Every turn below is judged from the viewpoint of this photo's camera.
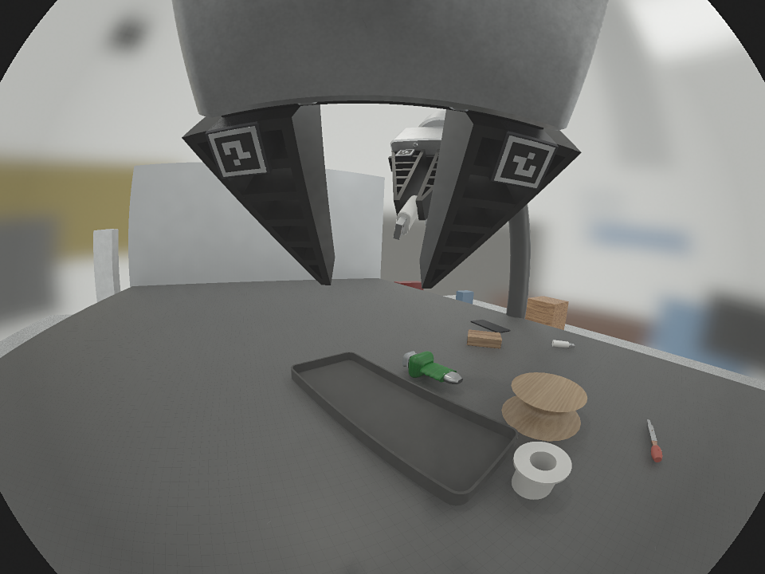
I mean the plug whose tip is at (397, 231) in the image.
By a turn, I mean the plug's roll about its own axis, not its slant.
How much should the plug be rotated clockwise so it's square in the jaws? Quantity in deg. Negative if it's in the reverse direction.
-17

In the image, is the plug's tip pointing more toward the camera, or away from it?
Toward

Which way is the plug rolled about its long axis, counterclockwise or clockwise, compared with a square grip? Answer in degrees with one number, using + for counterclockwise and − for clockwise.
-17
